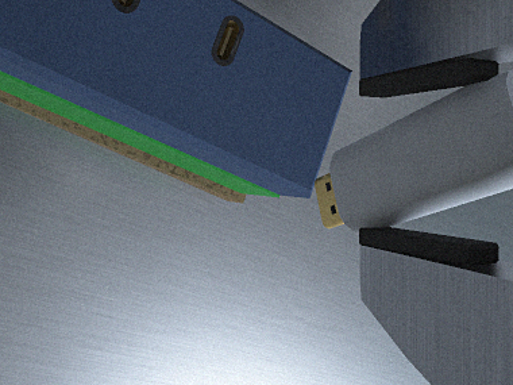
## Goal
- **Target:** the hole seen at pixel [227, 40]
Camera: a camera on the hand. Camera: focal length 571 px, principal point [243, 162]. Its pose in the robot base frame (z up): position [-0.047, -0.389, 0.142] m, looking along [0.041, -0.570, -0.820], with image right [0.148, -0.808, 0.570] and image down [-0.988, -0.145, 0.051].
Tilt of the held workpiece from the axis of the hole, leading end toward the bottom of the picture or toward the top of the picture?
down

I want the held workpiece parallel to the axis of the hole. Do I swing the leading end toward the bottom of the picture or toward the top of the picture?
up

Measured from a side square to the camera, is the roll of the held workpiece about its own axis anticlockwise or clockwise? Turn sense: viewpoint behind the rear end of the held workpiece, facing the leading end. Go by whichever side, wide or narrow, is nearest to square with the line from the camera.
clockwise

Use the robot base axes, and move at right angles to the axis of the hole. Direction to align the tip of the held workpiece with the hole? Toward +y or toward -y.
+y

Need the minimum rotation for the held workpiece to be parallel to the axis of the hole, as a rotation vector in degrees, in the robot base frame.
[-2, -19, 2]

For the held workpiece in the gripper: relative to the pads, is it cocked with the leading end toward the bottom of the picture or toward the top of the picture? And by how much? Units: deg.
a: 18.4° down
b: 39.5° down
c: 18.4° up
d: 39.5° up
a

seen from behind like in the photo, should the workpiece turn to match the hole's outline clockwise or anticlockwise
clockwise

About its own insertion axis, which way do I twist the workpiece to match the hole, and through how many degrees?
Clockwise, through 22.0 degrees.

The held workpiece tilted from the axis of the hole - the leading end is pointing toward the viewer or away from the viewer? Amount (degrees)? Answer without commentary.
toward, 8.4°

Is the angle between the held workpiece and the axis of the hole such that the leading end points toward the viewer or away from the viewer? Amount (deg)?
toward, 8.4°

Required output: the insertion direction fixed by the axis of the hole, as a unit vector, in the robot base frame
[-0.03, -0.12, -0.99]

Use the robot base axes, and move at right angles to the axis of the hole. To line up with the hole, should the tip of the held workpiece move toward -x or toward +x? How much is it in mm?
+x, 31 mm

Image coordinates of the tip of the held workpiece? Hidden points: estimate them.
[323, 203]

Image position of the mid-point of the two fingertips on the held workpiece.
[370, 162]

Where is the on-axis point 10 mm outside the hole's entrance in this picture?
[251, 31]

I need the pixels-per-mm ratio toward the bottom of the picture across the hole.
4.9

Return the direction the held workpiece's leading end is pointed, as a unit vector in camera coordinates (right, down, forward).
[-0.53, 0.31, 0.79]

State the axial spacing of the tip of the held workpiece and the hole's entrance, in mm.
33 mm

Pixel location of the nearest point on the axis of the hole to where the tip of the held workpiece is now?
[321, 3]

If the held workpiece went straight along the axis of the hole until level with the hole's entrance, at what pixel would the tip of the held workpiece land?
[229, 192]
